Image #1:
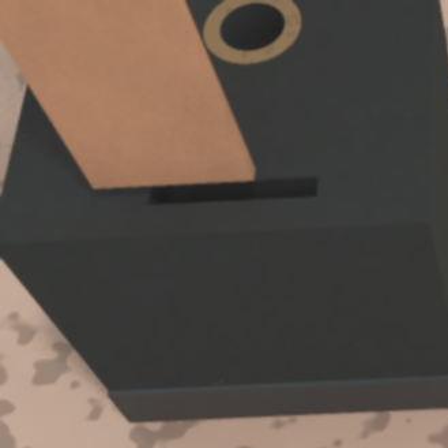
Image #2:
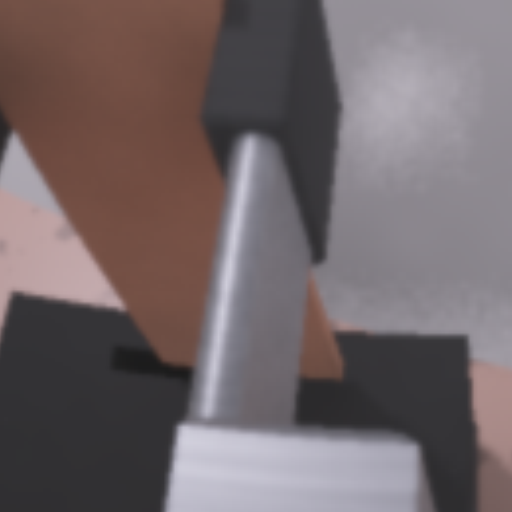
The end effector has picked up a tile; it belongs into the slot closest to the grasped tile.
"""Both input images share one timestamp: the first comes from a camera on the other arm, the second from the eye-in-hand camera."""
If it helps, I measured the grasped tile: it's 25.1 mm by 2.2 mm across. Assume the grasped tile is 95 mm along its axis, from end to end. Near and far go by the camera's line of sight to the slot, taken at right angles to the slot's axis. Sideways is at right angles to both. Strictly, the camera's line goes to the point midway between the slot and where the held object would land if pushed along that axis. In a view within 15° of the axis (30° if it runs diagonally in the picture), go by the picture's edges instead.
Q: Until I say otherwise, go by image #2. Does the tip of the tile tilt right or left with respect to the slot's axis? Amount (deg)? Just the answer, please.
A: 0°
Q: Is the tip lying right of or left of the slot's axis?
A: Right
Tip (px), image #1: (174, 179)
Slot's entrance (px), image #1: (232, 189)
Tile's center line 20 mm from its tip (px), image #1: (127, 88)
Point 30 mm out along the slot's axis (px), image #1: (168, 49)
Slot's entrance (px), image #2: (201, 368)
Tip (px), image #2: (252, 365)
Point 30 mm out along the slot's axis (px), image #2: (150, 288)
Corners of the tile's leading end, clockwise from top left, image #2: (166, 348), (343, 365), (342, 379), (164, 362)
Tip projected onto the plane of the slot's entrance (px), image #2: (257, 373)
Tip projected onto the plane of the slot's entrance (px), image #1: (182, 193)
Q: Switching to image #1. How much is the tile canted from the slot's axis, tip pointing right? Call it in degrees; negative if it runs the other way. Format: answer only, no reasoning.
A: 0
